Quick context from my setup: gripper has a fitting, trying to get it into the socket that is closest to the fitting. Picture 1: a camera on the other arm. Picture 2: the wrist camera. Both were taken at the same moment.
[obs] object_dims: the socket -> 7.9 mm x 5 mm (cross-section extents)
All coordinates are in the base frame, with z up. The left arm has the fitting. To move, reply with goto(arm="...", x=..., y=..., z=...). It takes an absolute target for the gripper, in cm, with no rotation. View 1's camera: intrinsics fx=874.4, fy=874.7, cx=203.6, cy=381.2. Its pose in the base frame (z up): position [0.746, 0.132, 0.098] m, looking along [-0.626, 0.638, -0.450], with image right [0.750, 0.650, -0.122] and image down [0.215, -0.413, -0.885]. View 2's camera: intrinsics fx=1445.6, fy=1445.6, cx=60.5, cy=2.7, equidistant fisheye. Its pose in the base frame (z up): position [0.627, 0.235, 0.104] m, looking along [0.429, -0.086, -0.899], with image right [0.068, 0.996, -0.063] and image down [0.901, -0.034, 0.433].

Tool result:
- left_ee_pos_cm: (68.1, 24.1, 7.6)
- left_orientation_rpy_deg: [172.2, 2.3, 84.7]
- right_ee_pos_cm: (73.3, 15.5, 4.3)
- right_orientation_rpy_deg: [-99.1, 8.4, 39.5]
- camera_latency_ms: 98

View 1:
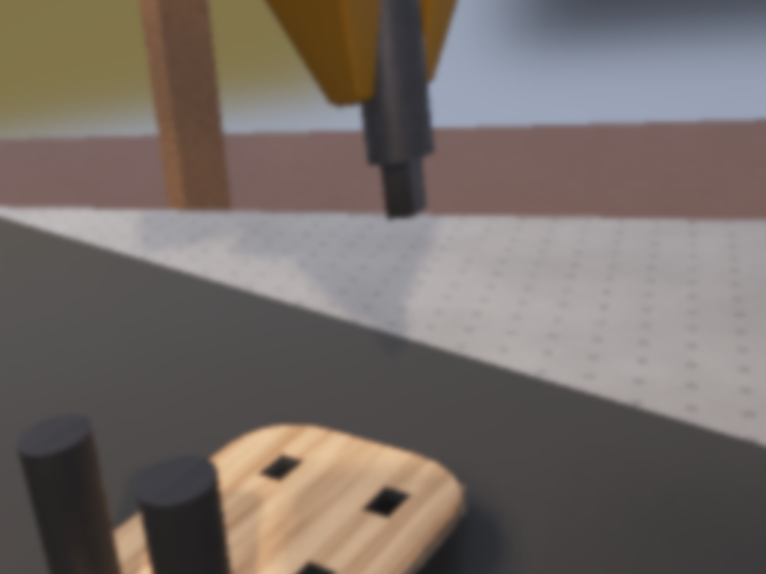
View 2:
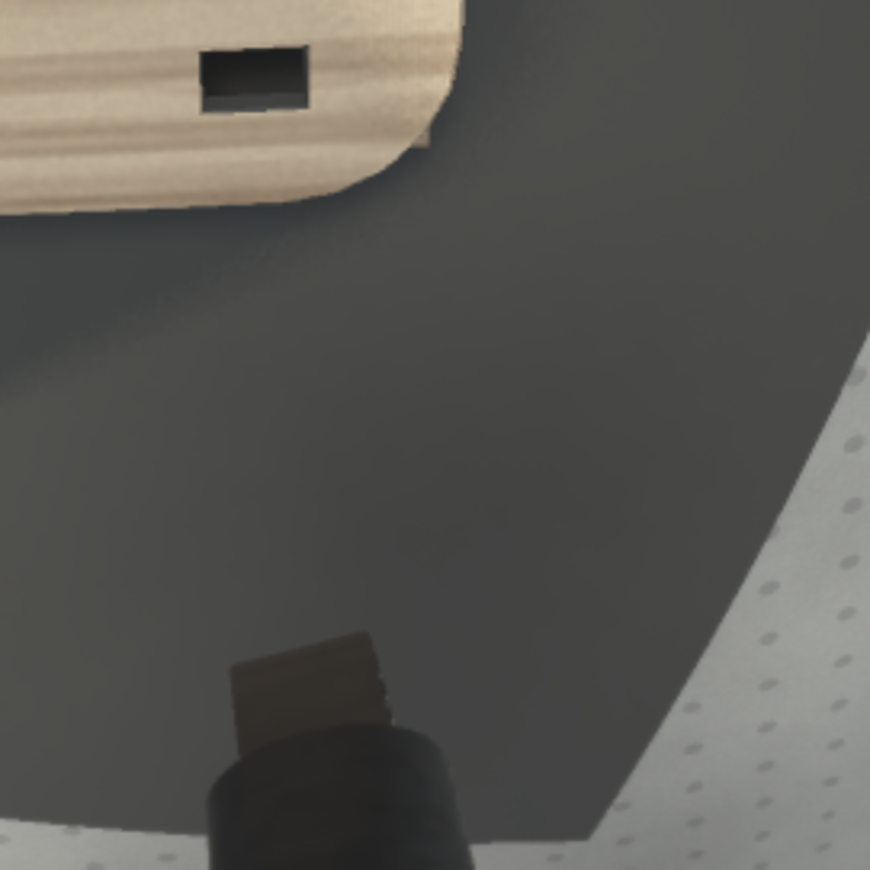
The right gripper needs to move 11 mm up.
goto(arm="right", x=73.3, y=15.5, z=5.4)
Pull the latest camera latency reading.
98 ms
